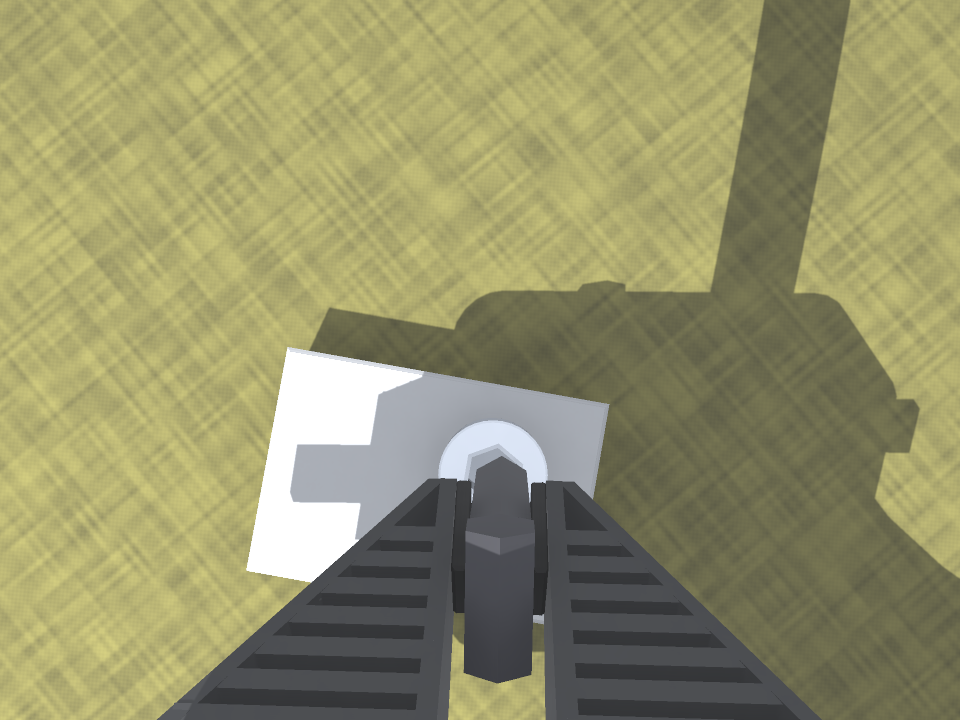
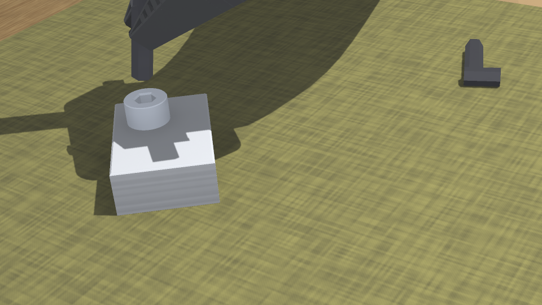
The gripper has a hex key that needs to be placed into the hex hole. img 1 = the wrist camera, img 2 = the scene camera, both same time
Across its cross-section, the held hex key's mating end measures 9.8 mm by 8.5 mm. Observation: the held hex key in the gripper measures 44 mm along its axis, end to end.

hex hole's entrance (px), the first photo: (493, 475)
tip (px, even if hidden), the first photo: (501, 483)
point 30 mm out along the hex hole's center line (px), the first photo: (495, 496)
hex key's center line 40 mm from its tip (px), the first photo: (499, 567)
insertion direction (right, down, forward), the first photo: [0.00, 0.03, 1.00]
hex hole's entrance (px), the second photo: (145, 97)
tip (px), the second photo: (142, 77)
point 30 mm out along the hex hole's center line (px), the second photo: (135, 37)
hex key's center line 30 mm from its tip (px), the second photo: (142, 15)
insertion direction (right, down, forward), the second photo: [0.07, 0.85, 0.52]
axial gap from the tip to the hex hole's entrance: 10 mm
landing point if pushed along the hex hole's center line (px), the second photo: (145, 96)
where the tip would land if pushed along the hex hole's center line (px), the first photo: (500, 476)

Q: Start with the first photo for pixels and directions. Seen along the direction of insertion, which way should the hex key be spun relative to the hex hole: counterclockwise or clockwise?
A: It should be spun clockwise.

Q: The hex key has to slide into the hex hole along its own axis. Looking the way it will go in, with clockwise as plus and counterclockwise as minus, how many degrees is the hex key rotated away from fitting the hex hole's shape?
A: -9°

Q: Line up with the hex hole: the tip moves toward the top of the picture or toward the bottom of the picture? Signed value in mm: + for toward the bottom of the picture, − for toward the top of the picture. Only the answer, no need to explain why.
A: 0

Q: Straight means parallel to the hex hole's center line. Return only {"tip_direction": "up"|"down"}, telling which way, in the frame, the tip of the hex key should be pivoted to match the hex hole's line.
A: {"tip_direction": "down"}

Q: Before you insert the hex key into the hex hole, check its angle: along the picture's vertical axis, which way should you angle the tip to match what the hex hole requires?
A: Down

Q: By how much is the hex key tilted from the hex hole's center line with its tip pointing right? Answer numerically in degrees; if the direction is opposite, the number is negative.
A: 1

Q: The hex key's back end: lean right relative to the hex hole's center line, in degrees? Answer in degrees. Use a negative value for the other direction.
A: -1
